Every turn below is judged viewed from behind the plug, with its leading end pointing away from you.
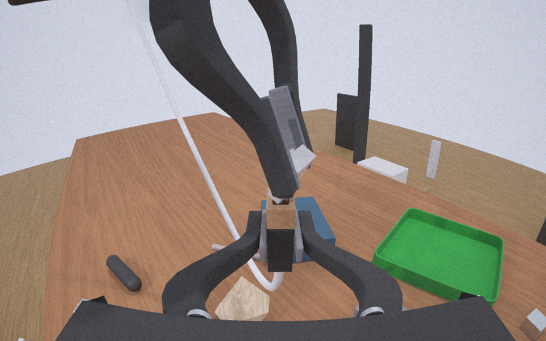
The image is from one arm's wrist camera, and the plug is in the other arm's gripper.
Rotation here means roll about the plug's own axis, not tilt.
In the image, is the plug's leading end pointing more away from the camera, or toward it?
Away

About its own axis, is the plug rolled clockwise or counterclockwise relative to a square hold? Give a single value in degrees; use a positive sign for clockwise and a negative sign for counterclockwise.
12.7
